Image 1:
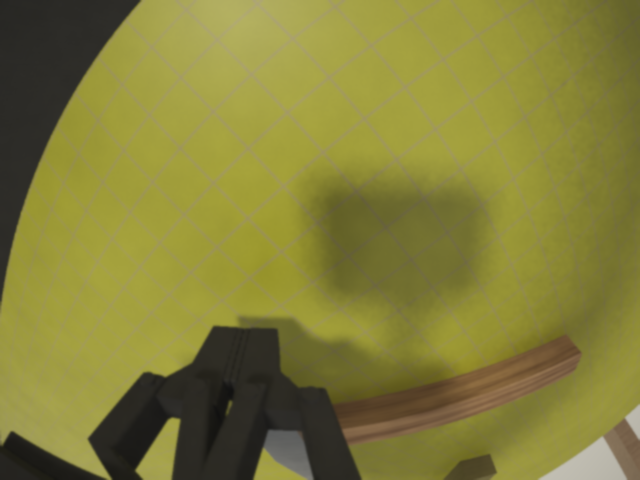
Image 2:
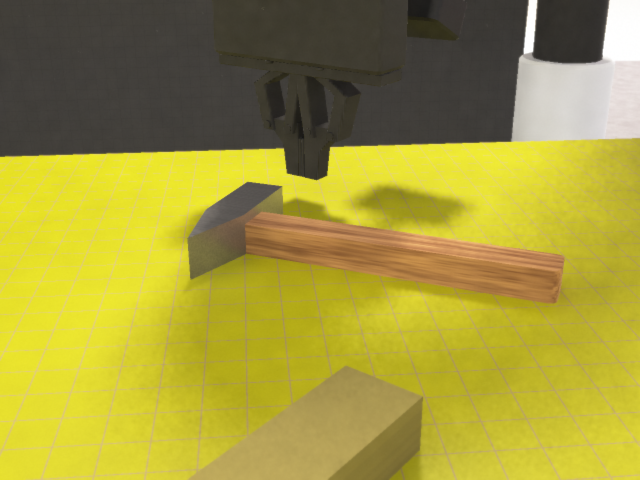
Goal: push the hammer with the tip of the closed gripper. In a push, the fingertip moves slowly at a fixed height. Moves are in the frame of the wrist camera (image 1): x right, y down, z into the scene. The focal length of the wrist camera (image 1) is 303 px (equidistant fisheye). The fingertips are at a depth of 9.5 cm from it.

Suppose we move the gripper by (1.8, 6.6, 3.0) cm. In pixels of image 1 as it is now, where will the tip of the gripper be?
(306, 442)

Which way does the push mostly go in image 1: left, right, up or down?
down

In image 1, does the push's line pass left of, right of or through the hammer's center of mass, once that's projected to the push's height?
Through it

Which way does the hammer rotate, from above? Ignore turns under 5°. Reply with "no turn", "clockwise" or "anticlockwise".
no turn
